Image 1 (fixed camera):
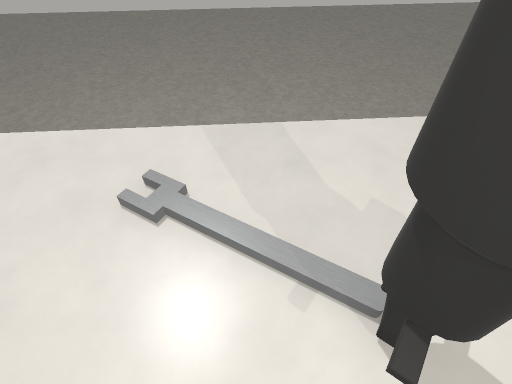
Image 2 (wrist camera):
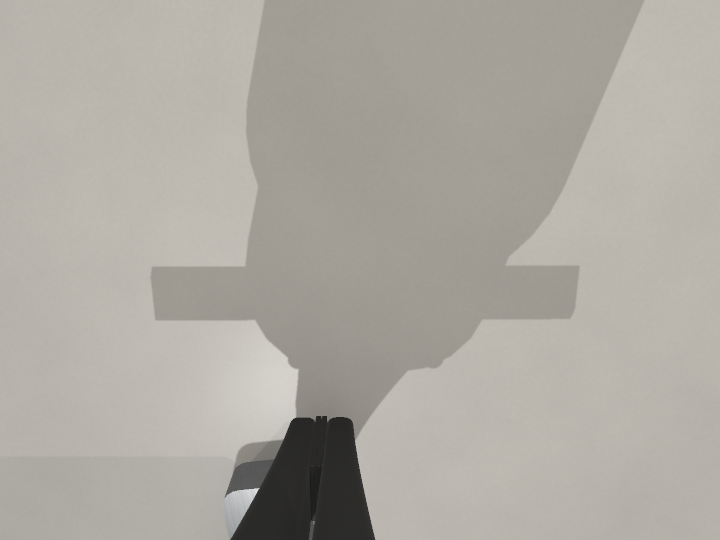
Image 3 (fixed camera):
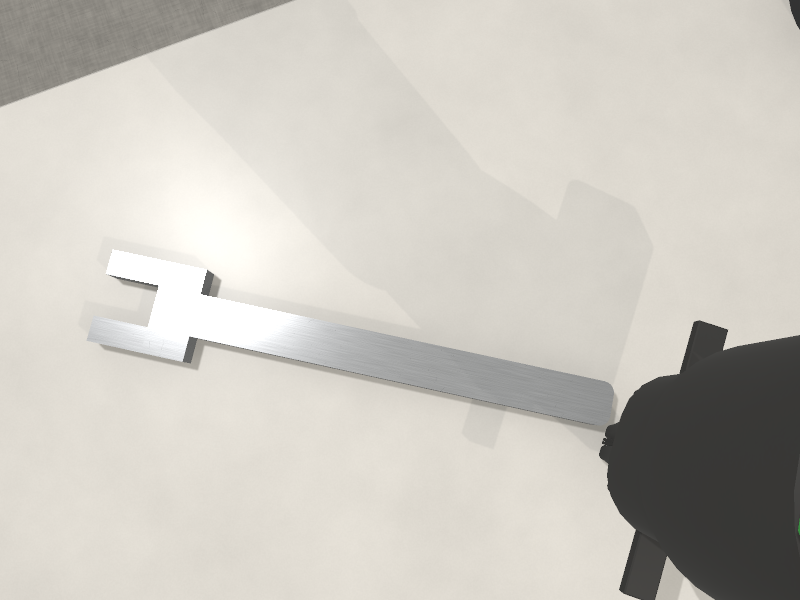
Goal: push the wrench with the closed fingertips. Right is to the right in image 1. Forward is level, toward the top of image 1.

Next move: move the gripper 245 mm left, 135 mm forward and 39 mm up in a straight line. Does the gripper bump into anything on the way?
Yes.
